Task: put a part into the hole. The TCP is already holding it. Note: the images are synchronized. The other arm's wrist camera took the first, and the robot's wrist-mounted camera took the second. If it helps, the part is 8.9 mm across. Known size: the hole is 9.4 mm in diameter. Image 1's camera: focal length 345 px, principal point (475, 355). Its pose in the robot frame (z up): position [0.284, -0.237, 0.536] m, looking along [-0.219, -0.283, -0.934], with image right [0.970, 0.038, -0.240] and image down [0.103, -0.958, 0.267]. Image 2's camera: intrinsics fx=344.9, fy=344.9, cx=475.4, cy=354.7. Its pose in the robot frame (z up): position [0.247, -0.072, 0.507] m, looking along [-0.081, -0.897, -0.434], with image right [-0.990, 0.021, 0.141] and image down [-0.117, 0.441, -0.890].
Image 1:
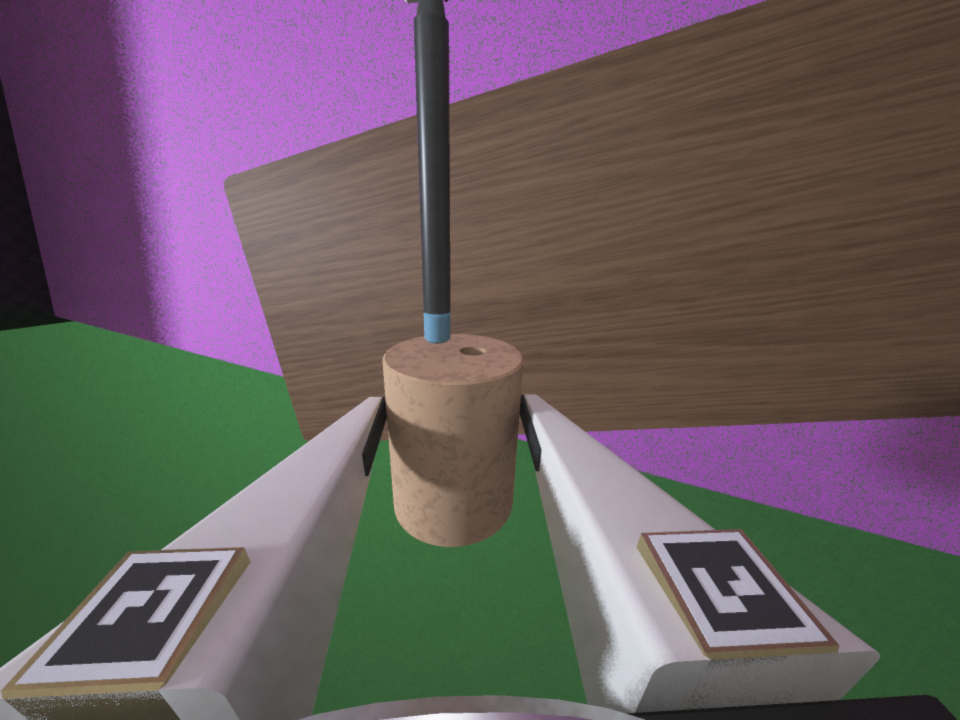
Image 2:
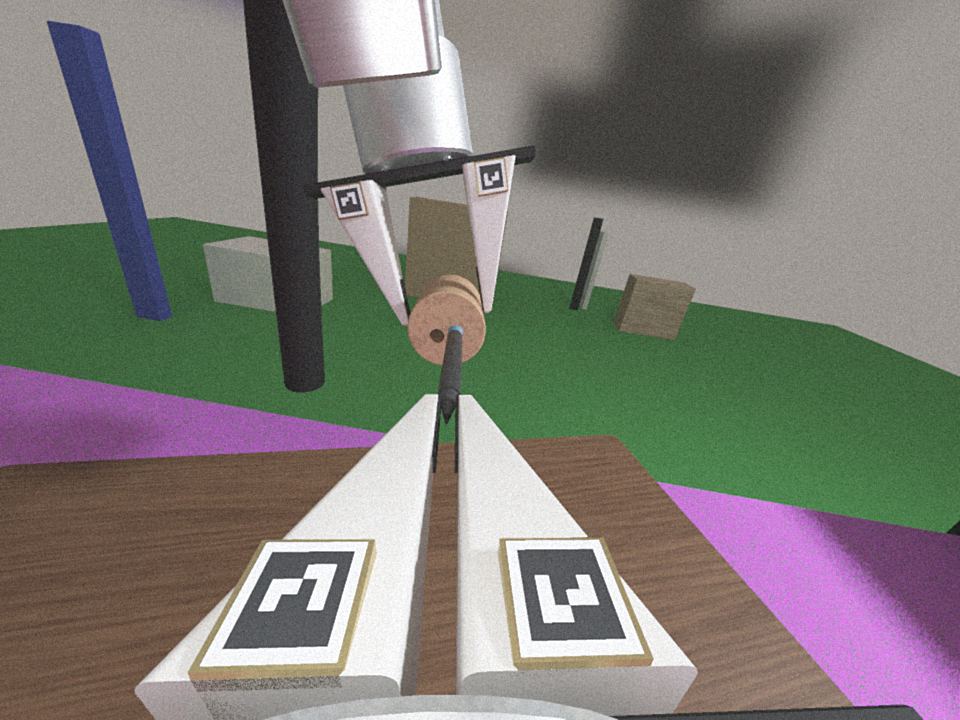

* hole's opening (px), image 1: (472, 351)
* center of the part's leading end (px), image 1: (437, 340)
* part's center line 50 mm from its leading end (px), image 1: (434, 177)
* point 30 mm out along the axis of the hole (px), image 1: (474, 264)
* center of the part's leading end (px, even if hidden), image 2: (455, 331)
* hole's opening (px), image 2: (436, 336)
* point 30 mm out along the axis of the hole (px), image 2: (432, 354)
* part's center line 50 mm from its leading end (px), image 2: (452, 362)
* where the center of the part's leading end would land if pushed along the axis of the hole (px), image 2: (455, 329)
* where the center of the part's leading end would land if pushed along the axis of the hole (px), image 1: (437, 353)
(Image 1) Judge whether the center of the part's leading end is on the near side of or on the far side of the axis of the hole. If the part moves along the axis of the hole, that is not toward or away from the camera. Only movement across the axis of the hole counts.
near side
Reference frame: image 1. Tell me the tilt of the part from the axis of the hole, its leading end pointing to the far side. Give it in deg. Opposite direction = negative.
1
